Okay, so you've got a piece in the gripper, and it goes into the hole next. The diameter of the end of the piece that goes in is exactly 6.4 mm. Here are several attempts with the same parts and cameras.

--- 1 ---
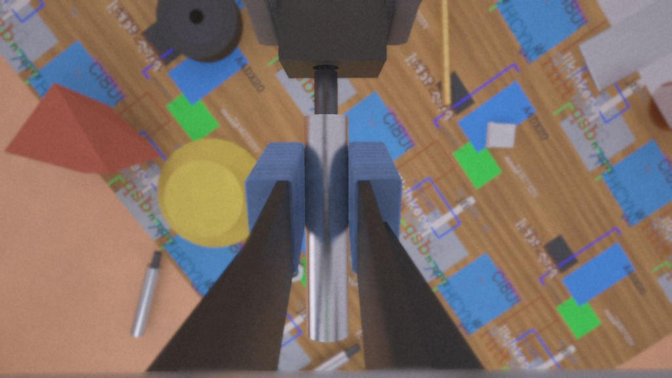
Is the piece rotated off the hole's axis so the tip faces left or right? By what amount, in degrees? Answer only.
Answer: 0 deg

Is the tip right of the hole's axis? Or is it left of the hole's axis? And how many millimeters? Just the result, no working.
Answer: 0.0 mm

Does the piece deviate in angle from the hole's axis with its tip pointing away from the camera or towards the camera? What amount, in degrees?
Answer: 0 deg

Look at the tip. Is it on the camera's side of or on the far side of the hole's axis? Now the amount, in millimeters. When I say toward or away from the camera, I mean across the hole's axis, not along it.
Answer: 0.0 mm
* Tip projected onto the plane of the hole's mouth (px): (325, 68)
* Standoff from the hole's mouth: 1.0 mm

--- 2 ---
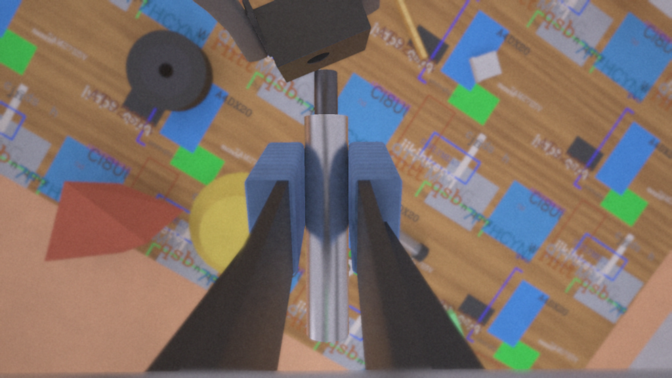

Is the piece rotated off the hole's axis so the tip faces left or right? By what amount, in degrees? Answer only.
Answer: 22 deg right

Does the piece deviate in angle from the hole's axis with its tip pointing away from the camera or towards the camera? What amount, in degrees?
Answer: 2 deg away

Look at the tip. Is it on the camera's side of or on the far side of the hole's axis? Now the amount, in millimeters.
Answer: 5.7 mm to the camera's side
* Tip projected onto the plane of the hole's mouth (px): (317, 52)
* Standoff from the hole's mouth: 5.5 mm

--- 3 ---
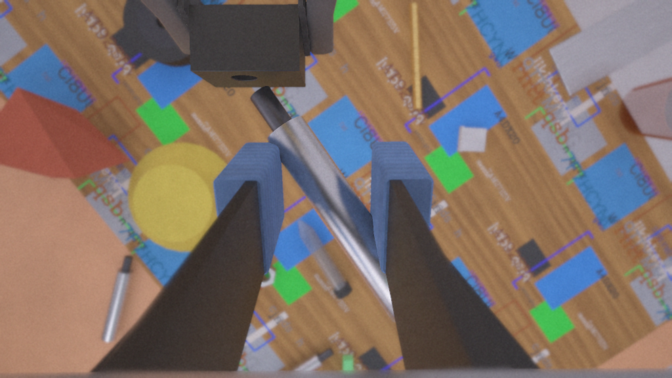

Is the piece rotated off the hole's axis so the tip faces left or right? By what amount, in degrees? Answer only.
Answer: 33 deg left

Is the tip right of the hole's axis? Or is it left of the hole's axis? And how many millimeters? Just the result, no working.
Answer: 3.9 mm right

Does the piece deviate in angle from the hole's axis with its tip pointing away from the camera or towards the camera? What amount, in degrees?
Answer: 11 deg away

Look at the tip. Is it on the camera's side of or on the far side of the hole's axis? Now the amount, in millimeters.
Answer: 1.5 mm to the far side
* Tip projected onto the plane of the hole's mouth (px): (259, 80)
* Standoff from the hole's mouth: 3.4 mm

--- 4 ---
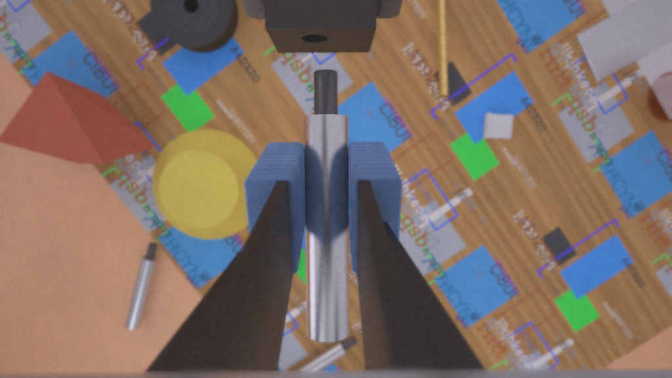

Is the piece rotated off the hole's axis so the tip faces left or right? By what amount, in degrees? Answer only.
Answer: 0 deg

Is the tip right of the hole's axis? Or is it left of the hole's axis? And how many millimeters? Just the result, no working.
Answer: 2.8 mm right

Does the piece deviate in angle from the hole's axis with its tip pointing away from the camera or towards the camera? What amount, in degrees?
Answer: 0 deg

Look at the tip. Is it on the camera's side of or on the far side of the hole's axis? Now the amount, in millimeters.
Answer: 1.9 mm to the far side
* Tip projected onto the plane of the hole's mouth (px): (325, 41)
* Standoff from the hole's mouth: 8.0 mm

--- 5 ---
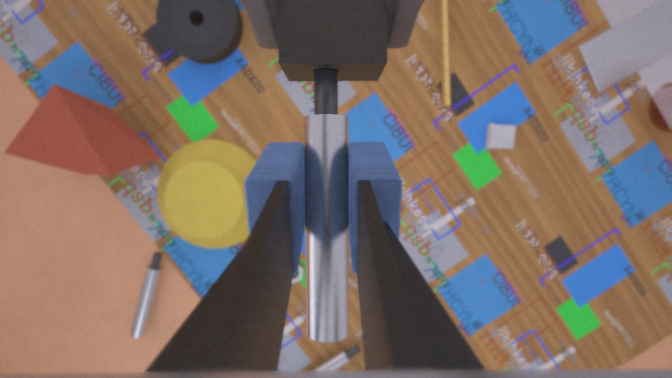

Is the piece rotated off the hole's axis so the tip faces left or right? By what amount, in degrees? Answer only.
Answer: 0 deg

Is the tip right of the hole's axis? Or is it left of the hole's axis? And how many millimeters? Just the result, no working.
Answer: 0.0 mm

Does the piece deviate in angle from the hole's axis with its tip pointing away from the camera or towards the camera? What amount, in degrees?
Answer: 0 deg

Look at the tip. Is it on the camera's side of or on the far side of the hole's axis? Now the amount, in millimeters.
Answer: 0.0 mm
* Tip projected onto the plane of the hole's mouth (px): (325, 71)
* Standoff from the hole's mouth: 0.2 mm

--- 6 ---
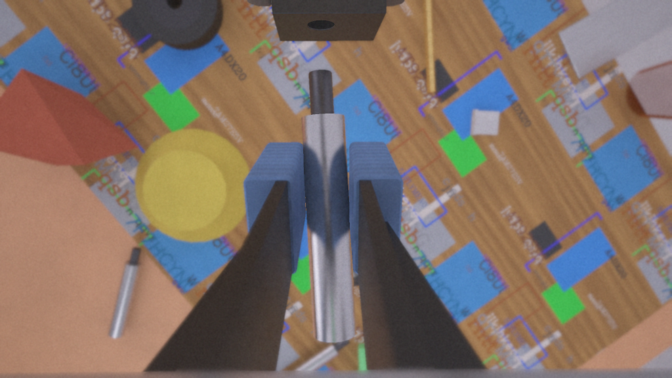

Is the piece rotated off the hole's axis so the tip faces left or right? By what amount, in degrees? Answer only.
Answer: 2 deg left

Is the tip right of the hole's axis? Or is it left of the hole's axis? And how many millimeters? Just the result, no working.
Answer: 0.5 mm left

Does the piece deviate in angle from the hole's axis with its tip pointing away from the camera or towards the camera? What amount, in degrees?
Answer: 1 deg away

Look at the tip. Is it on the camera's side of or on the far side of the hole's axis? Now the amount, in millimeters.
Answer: 5.7 mm to the far side
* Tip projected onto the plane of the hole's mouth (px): (319, 33)
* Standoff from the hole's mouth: 10.4 mm

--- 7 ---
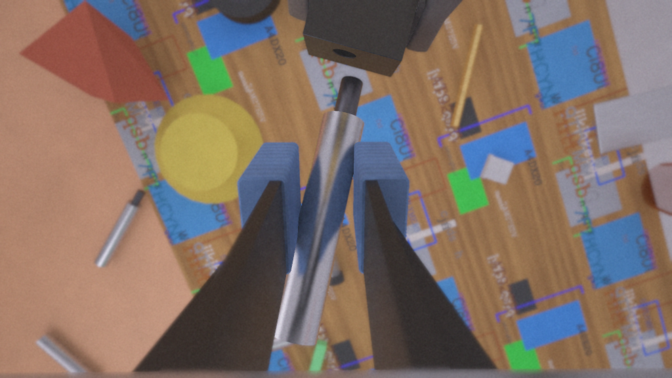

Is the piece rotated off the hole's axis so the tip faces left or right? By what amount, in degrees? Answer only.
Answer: 2 deg left

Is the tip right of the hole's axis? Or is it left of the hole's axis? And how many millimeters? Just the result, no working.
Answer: 4.1 mm right

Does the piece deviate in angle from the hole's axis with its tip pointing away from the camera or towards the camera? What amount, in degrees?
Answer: 14 deg away

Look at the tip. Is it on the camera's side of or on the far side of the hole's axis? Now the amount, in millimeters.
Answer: 1.5 mm to the far side
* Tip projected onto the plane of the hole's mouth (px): (358, 59)
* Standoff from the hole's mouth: 6.3 mm

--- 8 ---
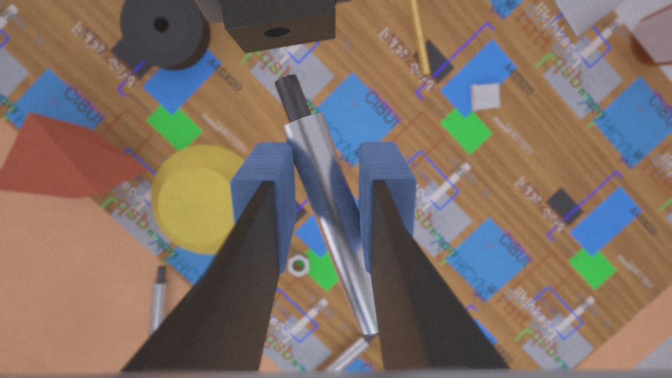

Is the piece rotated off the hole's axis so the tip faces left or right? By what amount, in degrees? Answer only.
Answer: 11 deg left

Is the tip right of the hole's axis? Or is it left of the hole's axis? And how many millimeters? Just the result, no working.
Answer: 0.1 mm right

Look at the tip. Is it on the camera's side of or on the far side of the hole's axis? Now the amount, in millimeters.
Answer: 2.6 mm to the far side
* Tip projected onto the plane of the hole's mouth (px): (278, 36)
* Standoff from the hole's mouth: 11.3 mm
